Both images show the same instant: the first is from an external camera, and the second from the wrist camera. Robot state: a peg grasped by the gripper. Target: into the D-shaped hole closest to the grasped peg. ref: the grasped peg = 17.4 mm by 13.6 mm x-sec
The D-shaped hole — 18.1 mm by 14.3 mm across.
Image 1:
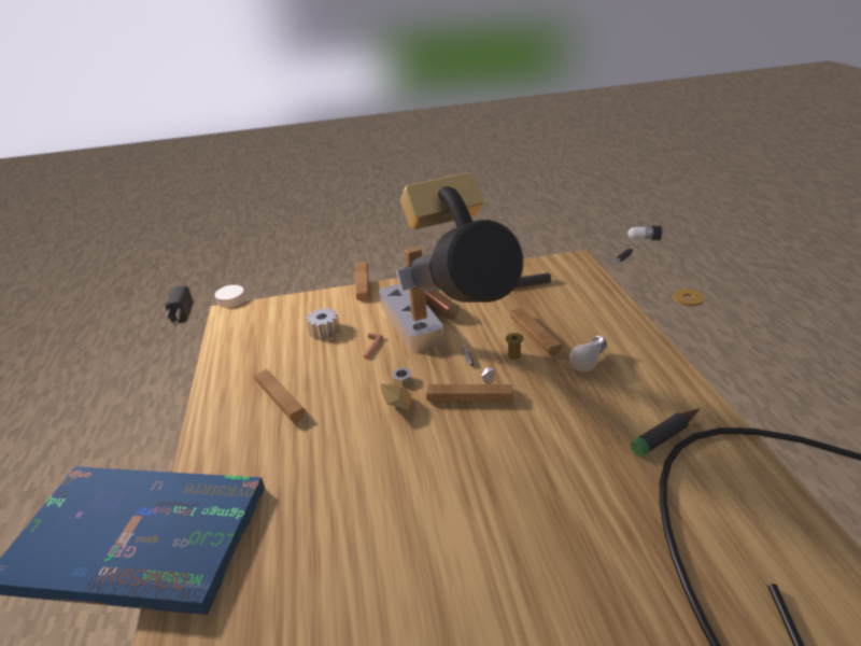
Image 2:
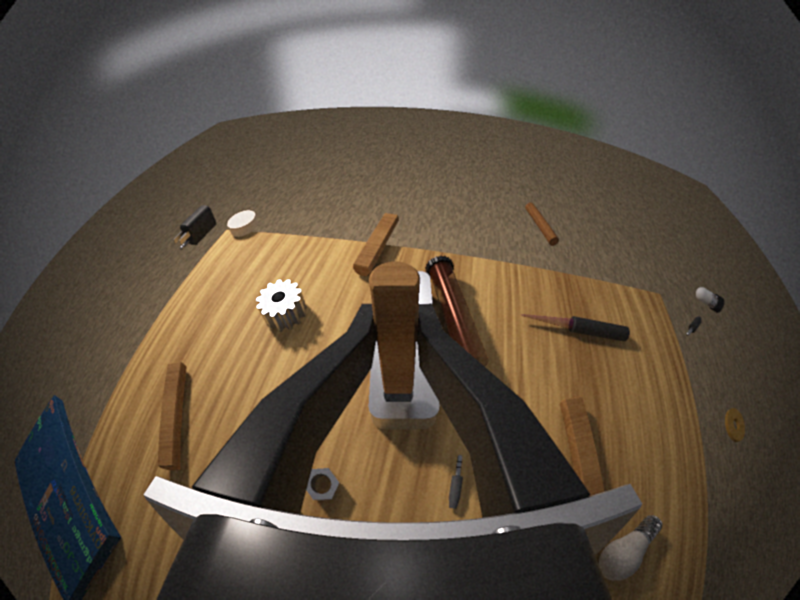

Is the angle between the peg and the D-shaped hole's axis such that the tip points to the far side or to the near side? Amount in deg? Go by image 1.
0°
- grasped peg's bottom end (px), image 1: x=419, y=318
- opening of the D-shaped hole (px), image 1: x=420, y=326
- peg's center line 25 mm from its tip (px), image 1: x=418, y=299
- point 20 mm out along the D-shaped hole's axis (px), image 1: x=419, y=311
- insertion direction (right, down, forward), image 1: [0.07, 0.83, 0.56]
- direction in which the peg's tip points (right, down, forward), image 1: [0.07, 0.83, 0.56]
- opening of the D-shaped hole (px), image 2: x=398, y=393
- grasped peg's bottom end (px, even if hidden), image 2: x=398, y=386
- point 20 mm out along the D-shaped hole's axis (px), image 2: x=398, y=379
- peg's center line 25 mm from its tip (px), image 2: x=397, y=365
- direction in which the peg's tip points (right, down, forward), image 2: [0.01, 0.65, 0.76]
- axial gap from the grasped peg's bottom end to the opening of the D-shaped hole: 11 mm
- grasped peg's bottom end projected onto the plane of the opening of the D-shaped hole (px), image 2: x=398, y=394
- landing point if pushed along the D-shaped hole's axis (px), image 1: x=420, y=326

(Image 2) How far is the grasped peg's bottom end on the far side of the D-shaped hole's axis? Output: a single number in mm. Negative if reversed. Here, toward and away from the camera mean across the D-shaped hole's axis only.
0
